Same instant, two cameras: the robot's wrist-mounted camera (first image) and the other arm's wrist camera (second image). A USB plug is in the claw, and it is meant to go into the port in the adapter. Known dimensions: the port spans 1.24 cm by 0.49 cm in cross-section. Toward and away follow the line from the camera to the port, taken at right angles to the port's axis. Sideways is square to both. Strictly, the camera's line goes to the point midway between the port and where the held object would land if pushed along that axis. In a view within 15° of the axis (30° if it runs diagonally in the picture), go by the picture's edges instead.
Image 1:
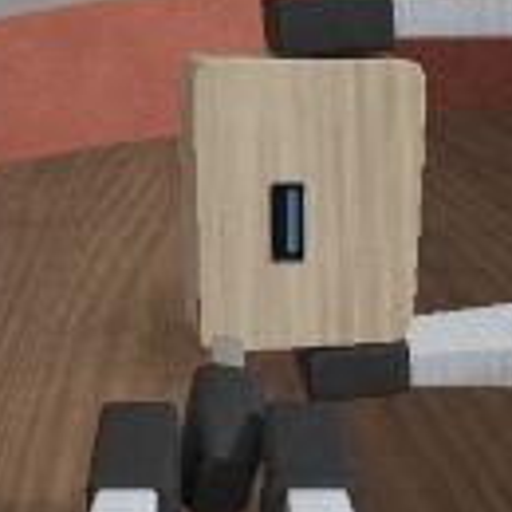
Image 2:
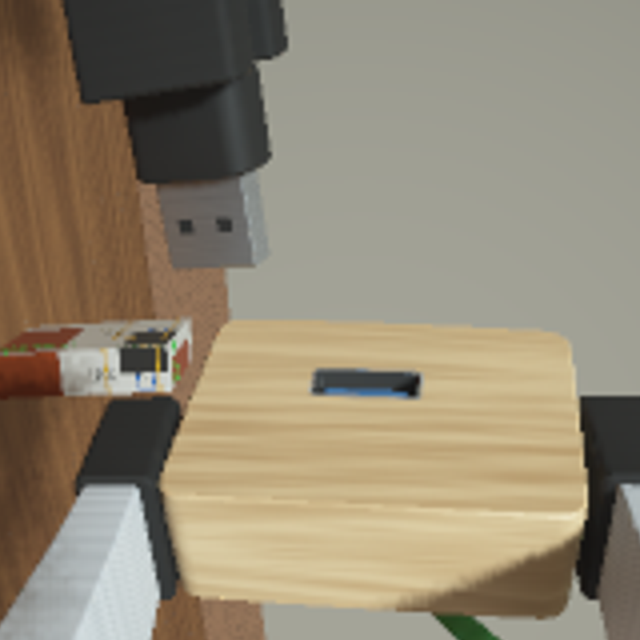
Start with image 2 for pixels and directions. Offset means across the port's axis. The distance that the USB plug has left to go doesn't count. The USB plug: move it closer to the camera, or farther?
Closer
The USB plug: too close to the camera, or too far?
Too far
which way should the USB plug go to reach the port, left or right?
right
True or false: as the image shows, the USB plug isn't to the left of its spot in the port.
False
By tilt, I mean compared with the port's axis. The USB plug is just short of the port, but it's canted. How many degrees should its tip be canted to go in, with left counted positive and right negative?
+3.9°
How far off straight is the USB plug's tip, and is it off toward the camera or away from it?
10.6°, toward the camera
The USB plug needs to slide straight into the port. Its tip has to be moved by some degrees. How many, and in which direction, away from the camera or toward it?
10.6 degrees, away from the camera.
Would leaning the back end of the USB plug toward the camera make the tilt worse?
No
